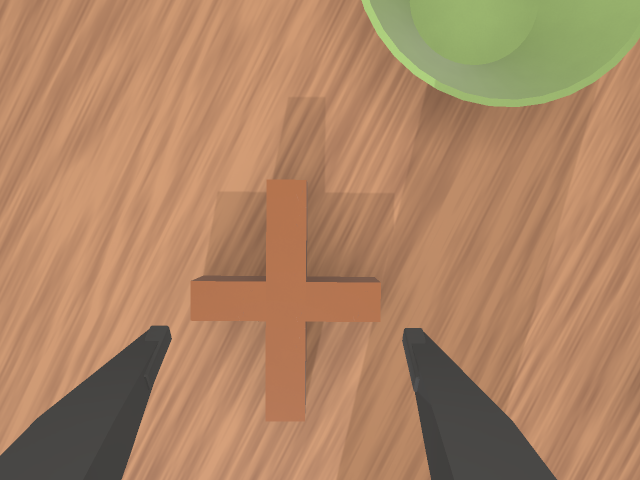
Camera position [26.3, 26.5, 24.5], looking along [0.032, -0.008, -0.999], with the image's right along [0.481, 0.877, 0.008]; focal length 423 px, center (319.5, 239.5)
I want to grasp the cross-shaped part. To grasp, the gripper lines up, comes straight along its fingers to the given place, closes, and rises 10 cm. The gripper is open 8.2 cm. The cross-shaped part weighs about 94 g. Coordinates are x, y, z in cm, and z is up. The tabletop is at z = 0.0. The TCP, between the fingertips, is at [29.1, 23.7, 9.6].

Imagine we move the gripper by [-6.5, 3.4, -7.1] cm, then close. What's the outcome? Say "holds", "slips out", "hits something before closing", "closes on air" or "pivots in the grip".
closes on air

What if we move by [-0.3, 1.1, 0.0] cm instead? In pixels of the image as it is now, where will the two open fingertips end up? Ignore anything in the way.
[194, 309] and [426, 311]

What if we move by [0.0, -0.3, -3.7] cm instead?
[193, 314] and [378, 316]
